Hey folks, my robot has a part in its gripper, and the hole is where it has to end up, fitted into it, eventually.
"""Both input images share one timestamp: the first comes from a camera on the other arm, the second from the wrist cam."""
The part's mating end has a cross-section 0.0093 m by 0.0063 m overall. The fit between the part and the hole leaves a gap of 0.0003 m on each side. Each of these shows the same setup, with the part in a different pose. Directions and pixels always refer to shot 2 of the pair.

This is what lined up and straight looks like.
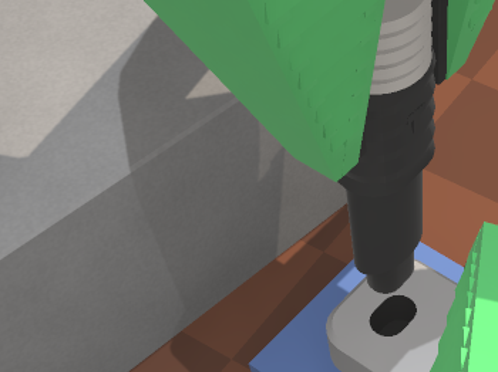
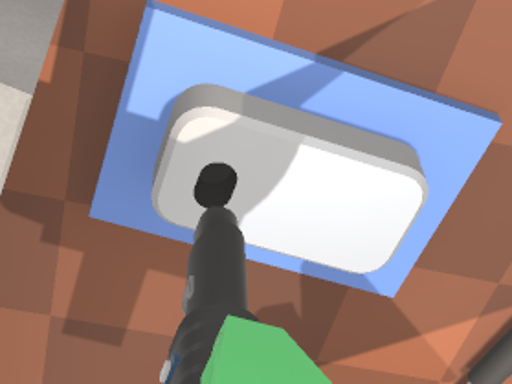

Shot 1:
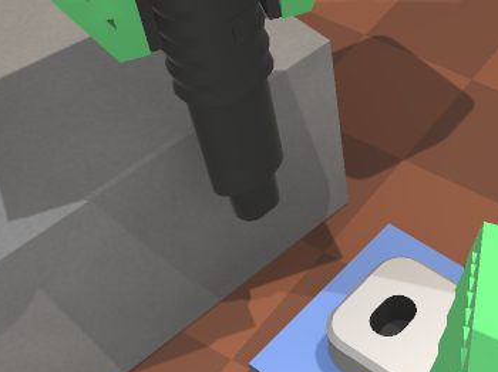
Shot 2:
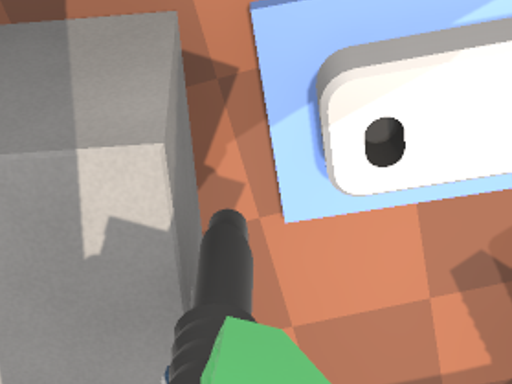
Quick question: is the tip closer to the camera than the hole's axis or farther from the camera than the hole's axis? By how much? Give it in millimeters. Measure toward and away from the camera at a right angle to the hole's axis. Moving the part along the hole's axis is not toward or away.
farther, 3.1 mm

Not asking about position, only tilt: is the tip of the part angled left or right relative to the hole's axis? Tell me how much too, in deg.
right, 3 deg

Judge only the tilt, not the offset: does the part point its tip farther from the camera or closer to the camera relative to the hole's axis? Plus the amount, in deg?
farther, 1 deg

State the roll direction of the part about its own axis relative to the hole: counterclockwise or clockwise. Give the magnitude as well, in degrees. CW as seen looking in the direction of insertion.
clockwise, 3 deg

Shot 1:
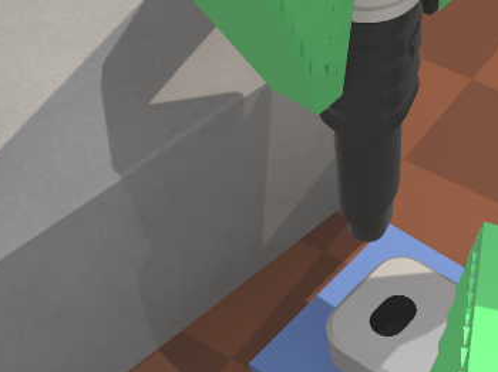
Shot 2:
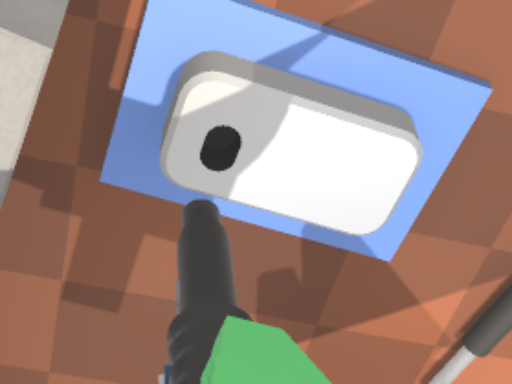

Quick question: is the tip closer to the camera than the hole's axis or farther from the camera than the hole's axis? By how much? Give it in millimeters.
closer, 1.0 mm

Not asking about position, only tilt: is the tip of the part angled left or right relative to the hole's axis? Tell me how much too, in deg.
left, 4 deg

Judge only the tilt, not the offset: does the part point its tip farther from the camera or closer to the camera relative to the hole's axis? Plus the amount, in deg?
closer, 2 deg

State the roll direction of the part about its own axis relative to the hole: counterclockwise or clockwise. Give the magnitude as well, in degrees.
counterclockwise, 19 deg

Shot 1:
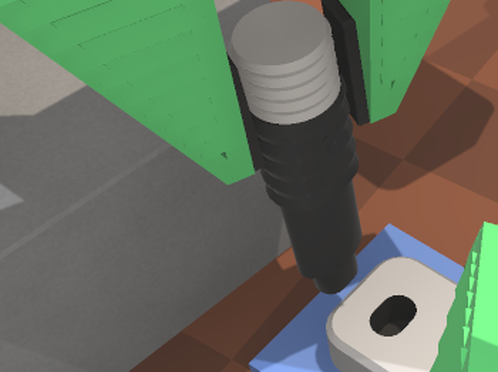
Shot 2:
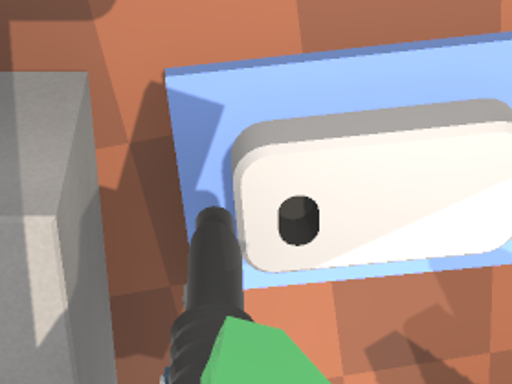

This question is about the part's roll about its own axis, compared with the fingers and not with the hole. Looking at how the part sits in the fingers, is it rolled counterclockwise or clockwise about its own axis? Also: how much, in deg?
counterclockwise, 23 deg

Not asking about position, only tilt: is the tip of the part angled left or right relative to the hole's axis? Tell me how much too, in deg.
right, 2 deg

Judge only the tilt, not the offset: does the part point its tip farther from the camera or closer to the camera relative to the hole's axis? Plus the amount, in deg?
closer, 3 deg

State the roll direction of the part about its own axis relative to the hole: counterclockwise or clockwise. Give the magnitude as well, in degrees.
clockwise, 1 deg

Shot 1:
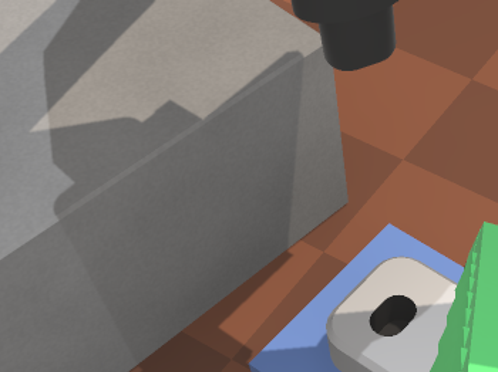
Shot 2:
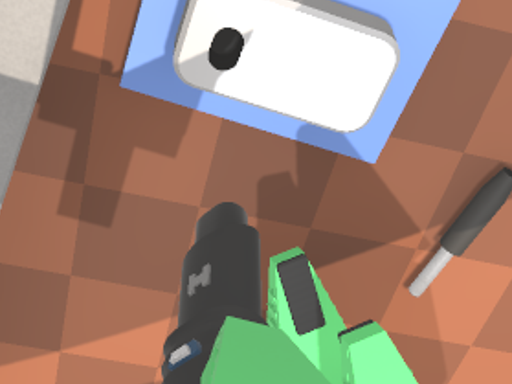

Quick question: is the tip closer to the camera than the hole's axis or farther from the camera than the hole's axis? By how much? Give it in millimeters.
farther, 2.0 mm

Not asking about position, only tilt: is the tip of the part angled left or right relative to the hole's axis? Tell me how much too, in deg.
right, 2 deg

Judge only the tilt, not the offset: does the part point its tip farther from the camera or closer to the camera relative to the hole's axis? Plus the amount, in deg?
closer, 2 deg

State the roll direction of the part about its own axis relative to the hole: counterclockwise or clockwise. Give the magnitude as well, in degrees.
clockwise, 29 deg
